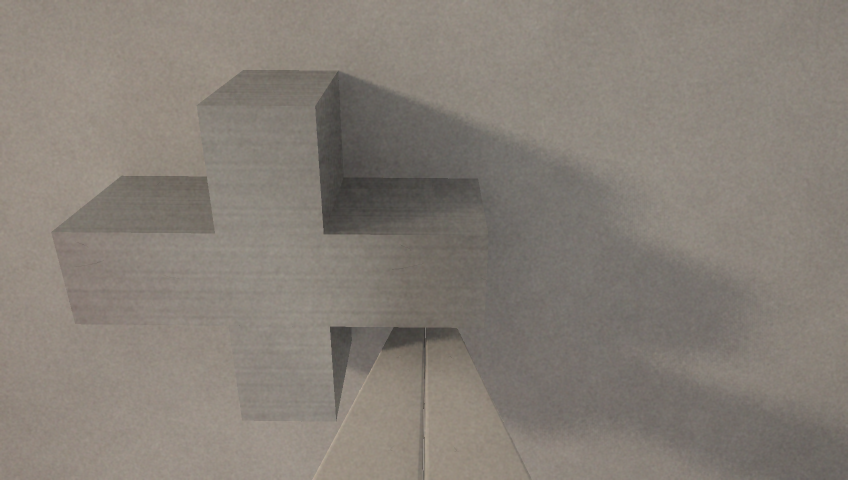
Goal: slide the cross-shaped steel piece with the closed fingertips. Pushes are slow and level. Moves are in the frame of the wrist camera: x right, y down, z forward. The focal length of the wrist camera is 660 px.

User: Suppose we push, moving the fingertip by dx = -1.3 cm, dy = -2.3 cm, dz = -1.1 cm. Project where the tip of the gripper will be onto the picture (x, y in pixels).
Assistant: (366, 245)

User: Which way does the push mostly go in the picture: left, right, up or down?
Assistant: up

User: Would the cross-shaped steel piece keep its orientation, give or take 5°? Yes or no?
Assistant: No
